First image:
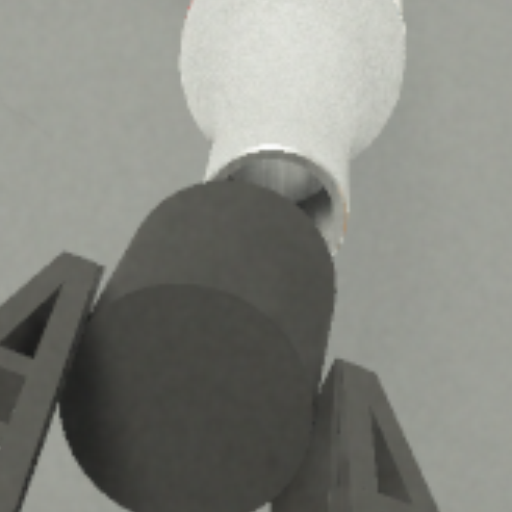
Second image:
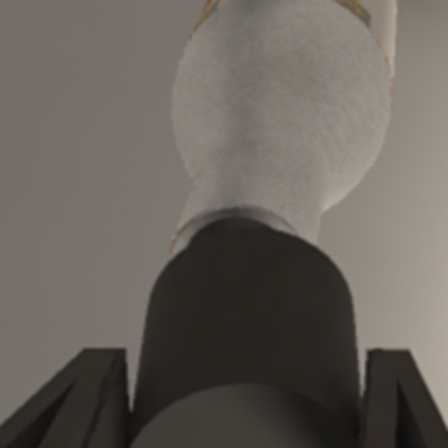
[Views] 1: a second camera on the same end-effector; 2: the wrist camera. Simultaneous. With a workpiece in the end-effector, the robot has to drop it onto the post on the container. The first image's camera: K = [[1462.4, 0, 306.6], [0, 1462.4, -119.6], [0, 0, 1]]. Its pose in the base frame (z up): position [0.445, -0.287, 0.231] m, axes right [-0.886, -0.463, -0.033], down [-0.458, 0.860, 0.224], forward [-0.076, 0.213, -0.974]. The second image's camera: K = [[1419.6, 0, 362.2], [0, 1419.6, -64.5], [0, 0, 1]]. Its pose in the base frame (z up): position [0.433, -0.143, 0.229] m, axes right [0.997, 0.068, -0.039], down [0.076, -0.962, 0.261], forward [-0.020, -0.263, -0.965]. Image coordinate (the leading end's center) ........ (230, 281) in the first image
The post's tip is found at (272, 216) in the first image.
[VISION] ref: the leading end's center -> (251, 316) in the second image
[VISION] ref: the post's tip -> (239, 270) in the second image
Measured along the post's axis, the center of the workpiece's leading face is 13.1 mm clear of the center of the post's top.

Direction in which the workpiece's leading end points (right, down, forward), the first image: [0.09, -0.13, 0.99]
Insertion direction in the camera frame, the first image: [0.03, -0.22, 0.97]
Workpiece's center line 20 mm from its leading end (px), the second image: (246, 446)
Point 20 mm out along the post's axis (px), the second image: (213, 371)
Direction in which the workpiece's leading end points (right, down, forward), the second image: [-0.06, -0.32, 0.95]
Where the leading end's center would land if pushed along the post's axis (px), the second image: (264, 254)
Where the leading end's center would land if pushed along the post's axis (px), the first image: (240, 221)

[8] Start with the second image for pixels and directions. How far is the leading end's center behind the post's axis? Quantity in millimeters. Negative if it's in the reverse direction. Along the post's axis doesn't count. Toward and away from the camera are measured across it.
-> -2.6

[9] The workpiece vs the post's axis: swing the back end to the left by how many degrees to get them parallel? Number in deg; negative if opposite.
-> 6

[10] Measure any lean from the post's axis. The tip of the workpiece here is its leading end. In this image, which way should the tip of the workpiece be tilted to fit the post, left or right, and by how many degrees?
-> Right, 6 degrees
